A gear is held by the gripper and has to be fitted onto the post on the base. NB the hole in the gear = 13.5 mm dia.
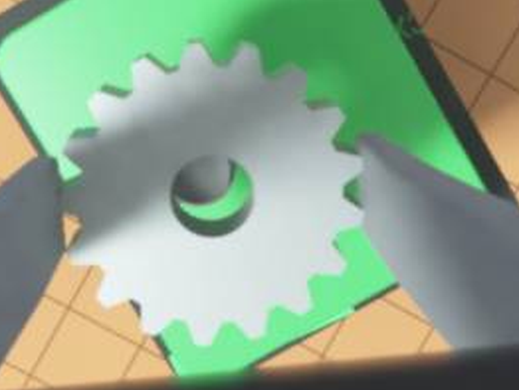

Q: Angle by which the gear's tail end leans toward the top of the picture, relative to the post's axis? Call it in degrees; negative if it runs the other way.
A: 0
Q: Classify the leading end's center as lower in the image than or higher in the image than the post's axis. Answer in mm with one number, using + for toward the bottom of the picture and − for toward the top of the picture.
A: 1.1
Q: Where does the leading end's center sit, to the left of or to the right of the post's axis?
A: right
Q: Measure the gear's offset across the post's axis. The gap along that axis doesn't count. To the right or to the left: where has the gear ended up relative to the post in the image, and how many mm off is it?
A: To the right, 2.7 mm
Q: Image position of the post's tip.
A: [196, 171]
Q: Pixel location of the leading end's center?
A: [211, 180]
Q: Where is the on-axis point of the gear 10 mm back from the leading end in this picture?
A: [212, 195]
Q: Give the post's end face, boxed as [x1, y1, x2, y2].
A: [163, 139, 229, 203]
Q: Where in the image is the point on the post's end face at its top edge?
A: [196, 139]
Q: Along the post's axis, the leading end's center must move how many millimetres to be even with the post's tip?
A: Can't tell exactly from nearly end-on: roughly 0 to 13 mm. A side view would settle it.
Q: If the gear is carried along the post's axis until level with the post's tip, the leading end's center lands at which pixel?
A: [212, 177]
